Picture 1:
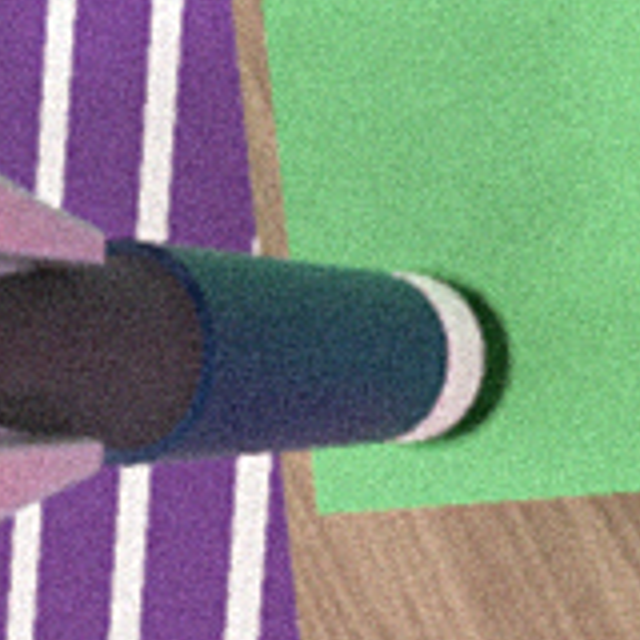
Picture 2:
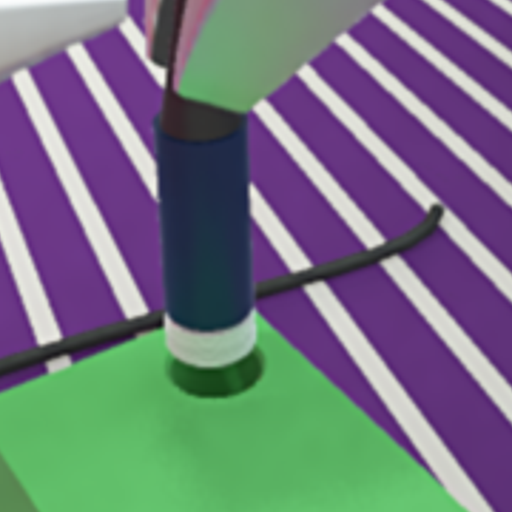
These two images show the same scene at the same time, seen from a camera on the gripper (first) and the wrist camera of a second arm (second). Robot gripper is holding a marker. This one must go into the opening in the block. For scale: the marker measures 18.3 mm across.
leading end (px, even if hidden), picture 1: (408, 357)
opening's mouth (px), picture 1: (426, 360)
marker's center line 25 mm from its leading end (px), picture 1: (290, 355)
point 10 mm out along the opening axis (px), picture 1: (386, 359)
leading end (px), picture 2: (211, 341)
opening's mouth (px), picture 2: (215, 364)
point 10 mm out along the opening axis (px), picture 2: (213, 324)
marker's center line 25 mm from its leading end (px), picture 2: (206, 237)
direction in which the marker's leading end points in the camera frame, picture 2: [0.04, 0.93, 0.37]
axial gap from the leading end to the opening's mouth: 6.3 mm
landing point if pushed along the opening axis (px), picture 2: (212, 366)
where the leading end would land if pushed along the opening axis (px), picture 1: (432, 358)
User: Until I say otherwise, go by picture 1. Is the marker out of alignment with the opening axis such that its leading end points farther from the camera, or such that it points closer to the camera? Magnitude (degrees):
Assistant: 0.0 degrees
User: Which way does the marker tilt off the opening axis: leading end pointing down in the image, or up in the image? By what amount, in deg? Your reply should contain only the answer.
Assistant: 0.0 degrees
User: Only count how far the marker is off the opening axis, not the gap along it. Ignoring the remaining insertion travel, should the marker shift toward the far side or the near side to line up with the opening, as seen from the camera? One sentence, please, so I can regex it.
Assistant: It should shift toward the far side.
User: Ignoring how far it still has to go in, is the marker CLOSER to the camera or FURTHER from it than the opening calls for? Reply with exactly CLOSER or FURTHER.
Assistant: CLOSER
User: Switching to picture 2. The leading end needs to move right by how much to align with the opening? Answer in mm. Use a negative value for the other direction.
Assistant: 0.6
